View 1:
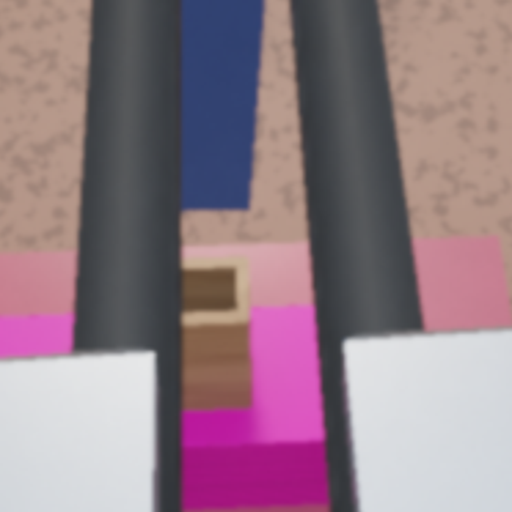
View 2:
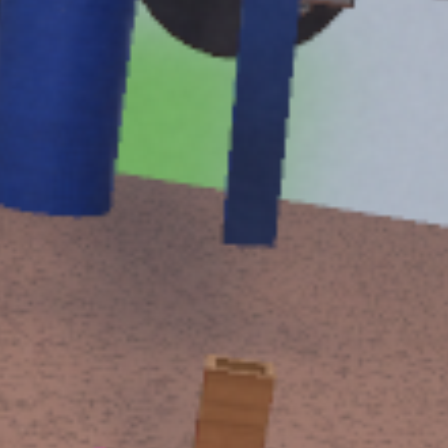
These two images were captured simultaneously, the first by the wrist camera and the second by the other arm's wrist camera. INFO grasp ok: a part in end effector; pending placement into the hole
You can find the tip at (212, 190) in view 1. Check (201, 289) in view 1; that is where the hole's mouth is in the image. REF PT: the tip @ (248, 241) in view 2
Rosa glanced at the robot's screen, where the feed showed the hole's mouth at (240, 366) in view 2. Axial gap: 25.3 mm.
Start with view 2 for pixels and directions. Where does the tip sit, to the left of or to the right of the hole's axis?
Left

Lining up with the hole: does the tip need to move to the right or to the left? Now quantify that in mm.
2.5 mm right

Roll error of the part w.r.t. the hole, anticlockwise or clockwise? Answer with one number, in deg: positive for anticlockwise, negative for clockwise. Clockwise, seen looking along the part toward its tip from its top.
1

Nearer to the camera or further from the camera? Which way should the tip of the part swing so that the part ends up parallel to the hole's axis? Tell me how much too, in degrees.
5 degrees nearer

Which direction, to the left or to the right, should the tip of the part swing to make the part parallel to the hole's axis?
Left
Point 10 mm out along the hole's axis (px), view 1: (198, 252)
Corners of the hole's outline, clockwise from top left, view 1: (166, 269), (237, 266), (237, 311), (165, 313)
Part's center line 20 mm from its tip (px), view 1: (217, 90)
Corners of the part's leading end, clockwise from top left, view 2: (222, 235), (272, 238), (274, 247), (222, 244)
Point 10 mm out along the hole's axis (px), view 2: (248, 318)
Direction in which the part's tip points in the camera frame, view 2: [-0.05, 0.90, 0.44]
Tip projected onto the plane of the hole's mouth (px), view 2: (228, 364)
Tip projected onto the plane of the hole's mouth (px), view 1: (218, 289)
